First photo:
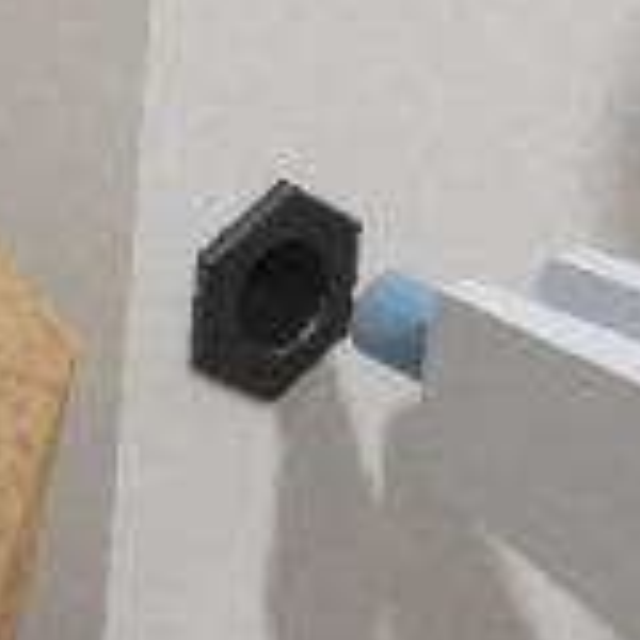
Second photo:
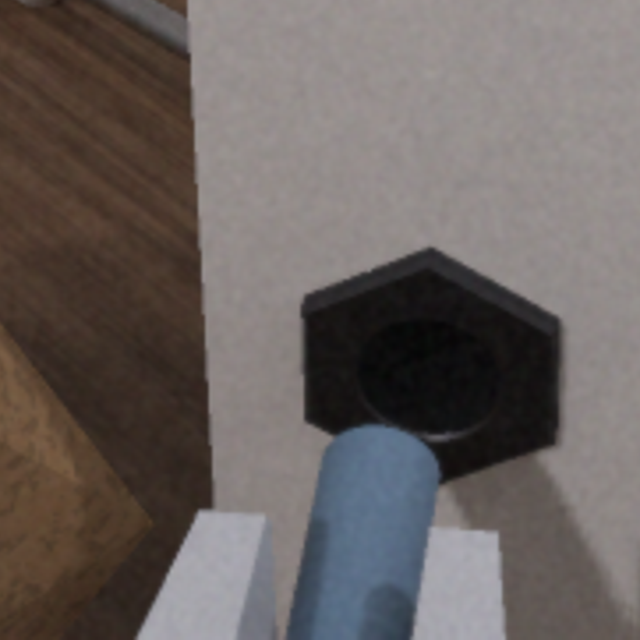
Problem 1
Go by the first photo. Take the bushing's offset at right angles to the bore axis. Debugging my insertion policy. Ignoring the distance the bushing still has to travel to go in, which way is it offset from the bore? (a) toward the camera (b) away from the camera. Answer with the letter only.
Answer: a
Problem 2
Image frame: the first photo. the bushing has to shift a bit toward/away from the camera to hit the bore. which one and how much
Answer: away, 2.5 mm
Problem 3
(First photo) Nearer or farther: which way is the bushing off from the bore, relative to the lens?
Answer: Nearer
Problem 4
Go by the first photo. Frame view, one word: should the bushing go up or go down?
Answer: down
